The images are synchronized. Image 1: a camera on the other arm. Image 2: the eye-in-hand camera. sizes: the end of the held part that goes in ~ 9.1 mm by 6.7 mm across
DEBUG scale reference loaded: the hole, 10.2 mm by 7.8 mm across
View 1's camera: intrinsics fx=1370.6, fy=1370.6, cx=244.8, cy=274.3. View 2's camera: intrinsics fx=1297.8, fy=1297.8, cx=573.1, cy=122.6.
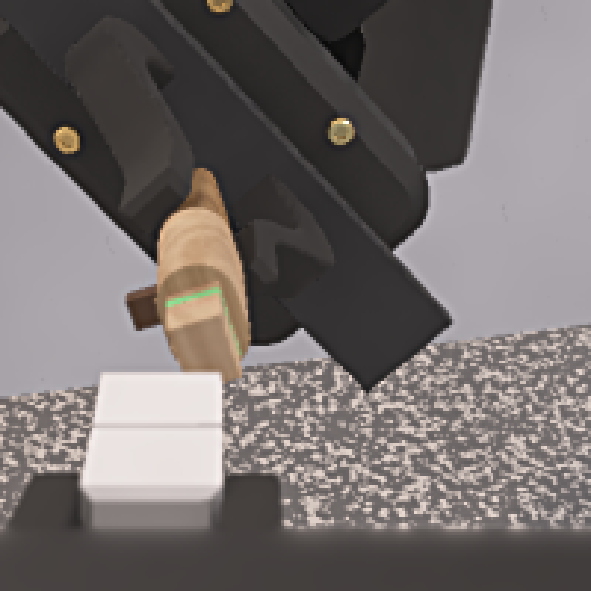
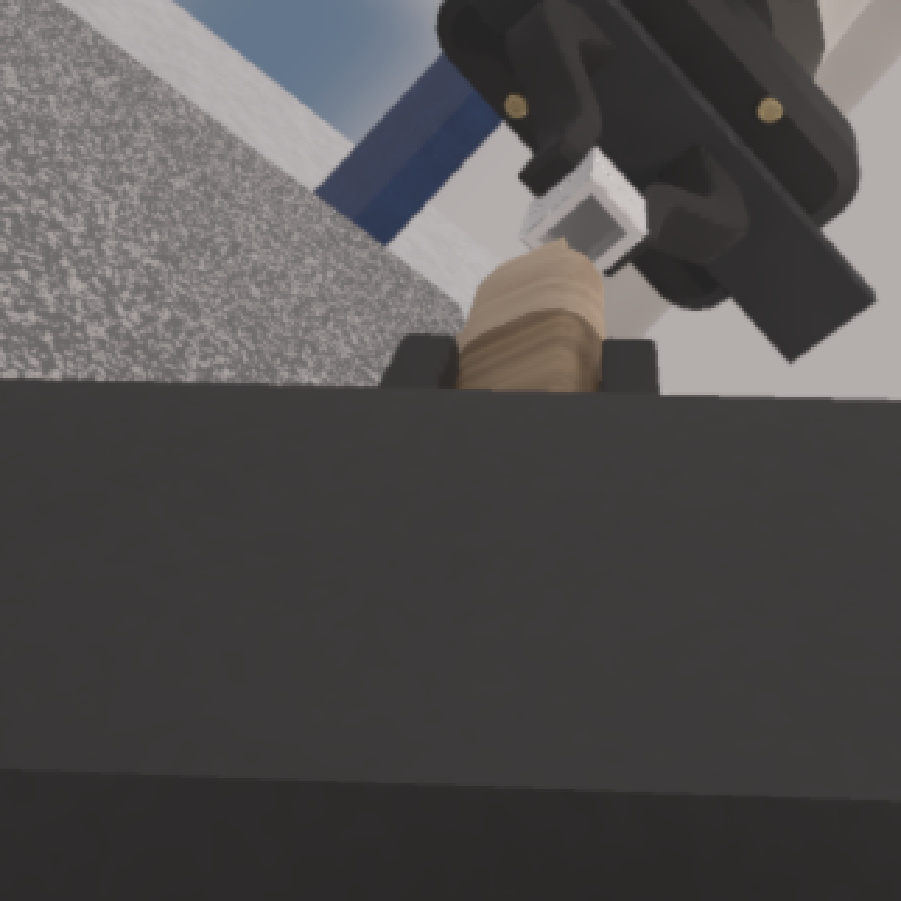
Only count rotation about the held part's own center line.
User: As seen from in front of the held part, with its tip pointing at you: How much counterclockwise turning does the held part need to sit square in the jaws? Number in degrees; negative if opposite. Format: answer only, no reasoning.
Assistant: 25
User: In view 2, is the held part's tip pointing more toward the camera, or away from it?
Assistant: Away
